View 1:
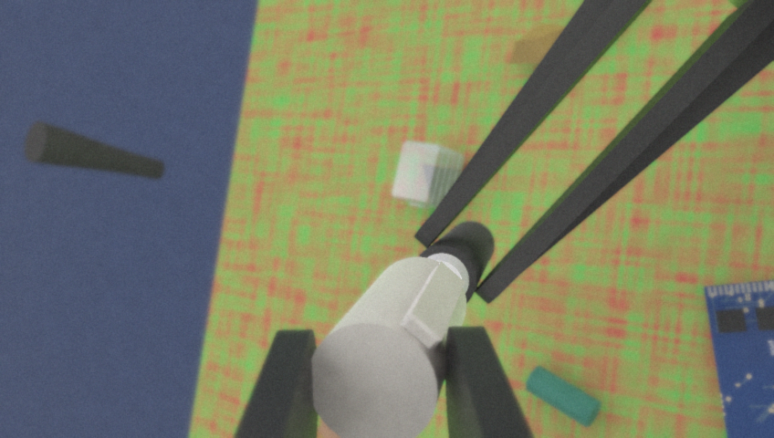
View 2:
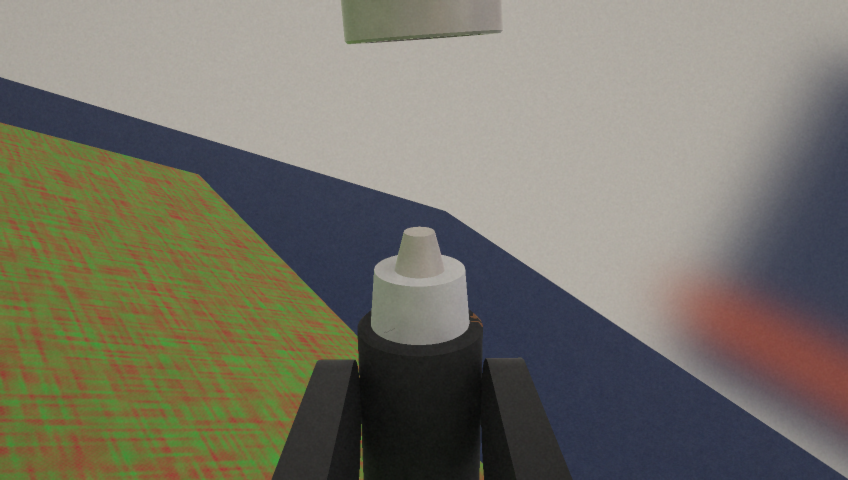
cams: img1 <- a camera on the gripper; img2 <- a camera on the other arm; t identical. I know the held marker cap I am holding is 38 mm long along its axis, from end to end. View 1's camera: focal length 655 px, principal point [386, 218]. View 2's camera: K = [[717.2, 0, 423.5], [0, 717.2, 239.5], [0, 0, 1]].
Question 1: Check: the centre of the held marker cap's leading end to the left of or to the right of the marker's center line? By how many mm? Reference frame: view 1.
Right, 0.6 mm
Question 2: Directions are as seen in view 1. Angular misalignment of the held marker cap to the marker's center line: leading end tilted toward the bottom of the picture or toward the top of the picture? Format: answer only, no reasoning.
Up
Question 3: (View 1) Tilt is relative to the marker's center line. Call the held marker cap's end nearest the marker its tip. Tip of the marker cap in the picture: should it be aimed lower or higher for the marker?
lower
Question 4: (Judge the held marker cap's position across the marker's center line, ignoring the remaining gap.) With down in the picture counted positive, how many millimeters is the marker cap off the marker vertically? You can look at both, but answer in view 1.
-1.8 mm
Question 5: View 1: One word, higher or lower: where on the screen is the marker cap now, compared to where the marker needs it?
higher
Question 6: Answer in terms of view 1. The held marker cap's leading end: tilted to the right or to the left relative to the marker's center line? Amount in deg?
0°
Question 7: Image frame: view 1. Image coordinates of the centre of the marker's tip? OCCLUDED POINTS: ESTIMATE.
[434, 289]
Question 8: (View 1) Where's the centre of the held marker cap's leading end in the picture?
[419, 302]
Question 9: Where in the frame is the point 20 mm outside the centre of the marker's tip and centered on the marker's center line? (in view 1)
[419, 307]
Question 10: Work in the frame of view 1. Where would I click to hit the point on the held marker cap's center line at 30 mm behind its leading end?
[384, 362]
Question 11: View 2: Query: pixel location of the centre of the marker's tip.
[419, 231]
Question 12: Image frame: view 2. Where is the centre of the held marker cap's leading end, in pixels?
[424, 38]
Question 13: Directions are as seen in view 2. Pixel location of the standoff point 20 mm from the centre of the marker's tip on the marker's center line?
[417, 71]
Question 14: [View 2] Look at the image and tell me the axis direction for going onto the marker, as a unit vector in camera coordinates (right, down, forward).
[0.01, 0.94, 0.33]
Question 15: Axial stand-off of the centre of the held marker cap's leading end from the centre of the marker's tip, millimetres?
23.9 mm
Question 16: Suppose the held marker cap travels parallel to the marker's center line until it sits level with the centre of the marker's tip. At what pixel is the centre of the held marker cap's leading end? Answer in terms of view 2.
[425, 235]
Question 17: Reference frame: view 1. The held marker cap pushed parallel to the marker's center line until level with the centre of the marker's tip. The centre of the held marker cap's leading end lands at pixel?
[437, 281]
